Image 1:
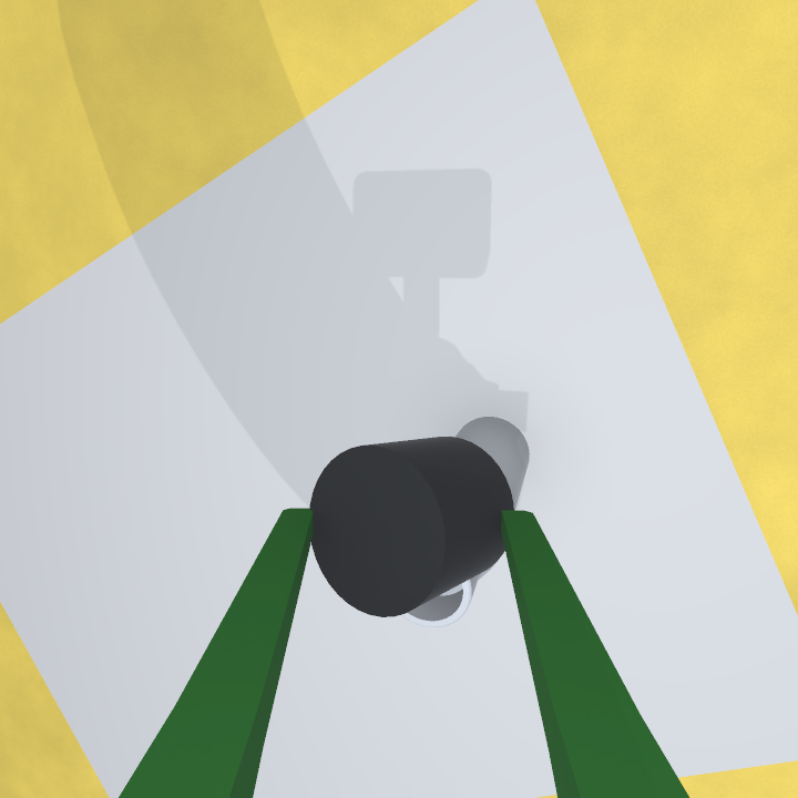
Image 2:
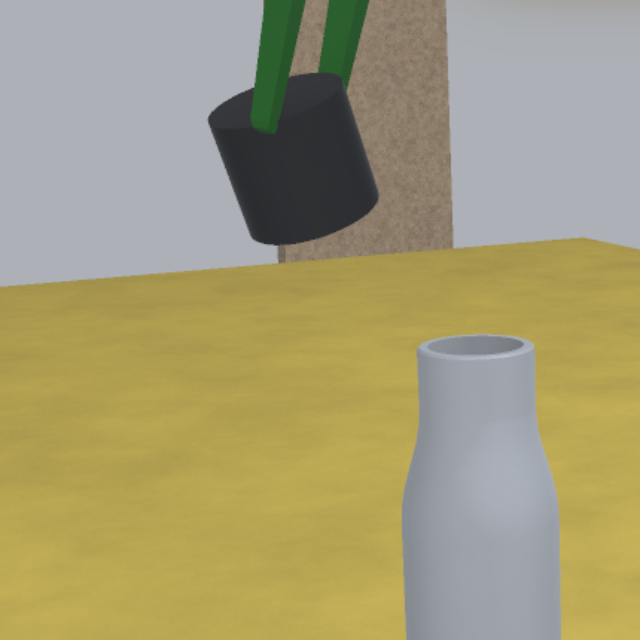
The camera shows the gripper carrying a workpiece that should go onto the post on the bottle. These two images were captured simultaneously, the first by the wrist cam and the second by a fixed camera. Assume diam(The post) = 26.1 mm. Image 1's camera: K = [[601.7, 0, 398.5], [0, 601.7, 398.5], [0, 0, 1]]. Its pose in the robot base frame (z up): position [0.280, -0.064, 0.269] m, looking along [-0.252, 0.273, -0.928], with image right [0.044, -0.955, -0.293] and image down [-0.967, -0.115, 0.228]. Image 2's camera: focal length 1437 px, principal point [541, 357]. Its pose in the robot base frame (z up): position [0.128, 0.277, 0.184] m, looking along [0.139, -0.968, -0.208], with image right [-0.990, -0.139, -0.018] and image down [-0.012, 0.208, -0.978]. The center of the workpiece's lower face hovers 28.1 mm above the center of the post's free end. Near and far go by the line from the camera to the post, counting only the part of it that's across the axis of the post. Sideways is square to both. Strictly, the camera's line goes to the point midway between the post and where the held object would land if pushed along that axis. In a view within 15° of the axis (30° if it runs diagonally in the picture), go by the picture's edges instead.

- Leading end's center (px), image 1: [449, 506]
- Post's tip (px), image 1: [425, 587]
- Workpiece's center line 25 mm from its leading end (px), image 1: [381, 527]
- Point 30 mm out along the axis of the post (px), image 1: [393, 652]
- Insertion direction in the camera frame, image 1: [0.29, -0.23, 0.93]
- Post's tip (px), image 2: [475, 345]
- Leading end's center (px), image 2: [314, 214]
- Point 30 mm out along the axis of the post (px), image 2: [471, 210]
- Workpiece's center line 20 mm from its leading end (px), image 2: [286, 133]
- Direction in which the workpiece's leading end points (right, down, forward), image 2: [0.23, 0.85, 0.48]
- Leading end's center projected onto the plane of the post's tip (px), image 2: [320, 334]
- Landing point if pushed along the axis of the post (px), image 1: [472, 464]

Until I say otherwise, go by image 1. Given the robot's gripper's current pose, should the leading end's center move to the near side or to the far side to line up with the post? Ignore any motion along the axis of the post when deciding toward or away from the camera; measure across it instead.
Far side

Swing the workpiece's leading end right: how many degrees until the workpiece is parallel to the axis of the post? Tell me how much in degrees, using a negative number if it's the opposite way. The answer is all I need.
-21

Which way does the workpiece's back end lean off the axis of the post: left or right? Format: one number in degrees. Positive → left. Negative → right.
21

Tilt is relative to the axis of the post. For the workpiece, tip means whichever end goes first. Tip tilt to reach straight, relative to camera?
3° toward the camera.

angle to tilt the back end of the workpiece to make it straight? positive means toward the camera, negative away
-3°

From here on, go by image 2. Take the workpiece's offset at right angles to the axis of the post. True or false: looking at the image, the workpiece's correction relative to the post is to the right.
True

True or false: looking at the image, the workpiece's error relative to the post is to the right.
False

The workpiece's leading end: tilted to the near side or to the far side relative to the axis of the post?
Far side

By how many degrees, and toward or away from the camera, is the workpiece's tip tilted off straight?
16 degrees, away from the camera.

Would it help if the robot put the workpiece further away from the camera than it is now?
No

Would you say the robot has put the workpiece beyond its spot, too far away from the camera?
Yes
